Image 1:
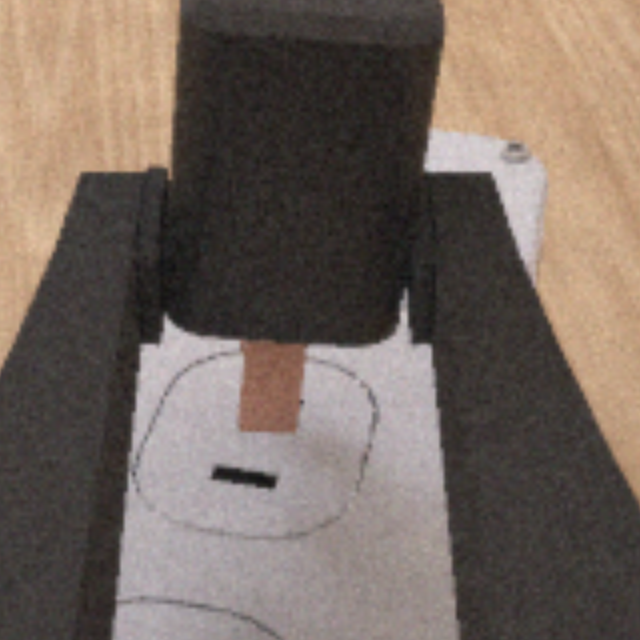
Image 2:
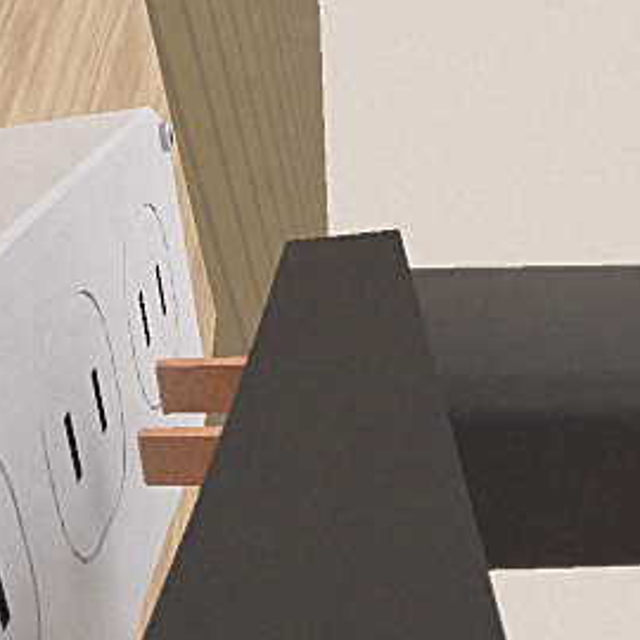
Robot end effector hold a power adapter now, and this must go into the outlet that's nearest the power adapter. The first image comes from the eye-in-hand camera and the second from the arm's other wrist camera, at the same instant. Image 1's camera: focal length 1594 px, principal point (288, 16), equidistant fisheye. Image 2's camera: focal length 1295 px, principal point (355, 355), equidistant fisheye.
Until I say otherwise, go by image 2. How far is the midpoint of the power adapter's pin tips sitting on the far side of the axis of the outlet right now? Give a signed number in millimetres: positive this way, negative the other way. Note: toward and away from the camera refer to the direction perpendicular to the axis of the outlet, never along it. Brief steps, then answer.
Image 2: tip at (149, 420), outlet at (86, 422)
Image 1: tip at (267, 391), outlet at (258, 439)
Let g be the gap along the axis, d the offset away from image 2's camera, and s the offset downward in image 2
s ≈ 0.4 mm
In image 2 it looks 6.6 mm out along the axis: 0.96 g + 0.27 d = 6.6
In image 1 it looks 1.1 mm across the axis (right is positive): 0.59 d + 0.81 s = 1.1
Solving: g = 6.5 mm, d = 1.3 mm
Answer: +1.3
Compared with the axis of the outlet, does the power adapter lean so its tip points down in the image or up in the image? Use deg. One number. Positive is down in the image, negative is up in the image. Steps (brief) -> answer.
Tip at (149, 420)
30 mm back along its center line: (436, 415)
If it were straight, that would be at (435, 392)
The difference has a component of 23.4 px down in the image
At about 9.69 px/mm, that's 23.4 / 9.69 = 2.4 mm
Its rear end leans asin(2.4 / 30) = 5° that way, so its tip points up in the image
Answer: -5
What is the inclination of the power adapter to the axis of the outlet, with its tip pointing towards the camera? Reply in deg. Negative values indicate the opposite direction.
+2
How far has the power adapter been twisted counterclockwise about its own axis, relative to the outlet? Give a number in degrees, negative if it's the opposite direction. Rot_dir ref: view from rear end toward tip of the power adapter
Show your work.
Across its tip, its midline runs from (146, 396) to (153, 444)
Matched to the outlet, that would run from (147, 392) to (152, 448)
So it's rolled about 13° counterclockwise
Answer: +13
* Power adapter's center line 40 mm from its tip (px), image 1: (300, 80)
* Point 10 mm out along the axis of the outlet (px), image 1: (257, 372)
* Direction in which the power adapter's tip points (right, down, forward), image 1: [-0.09, 0.88, 0.48]
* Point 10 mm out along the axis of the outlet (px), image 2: (178, 413)
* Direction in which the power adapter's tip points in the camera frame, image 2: [-1.00, 0.02, 0.03]
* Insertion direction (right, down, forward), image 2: [-0.99, 0.10, 0.06]
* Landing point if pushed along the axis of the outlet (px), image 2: (90, 426)
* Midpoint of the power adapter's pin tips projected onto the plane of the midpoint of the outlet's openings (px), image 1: (267, 434)
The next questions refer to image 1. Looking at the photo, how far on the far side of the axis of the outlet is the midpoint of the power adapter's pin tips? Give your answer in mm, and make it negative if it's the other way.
+0.8
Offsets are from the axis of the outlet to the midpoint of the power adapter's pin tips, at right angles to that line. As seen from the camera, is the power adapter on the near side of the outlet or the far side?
far
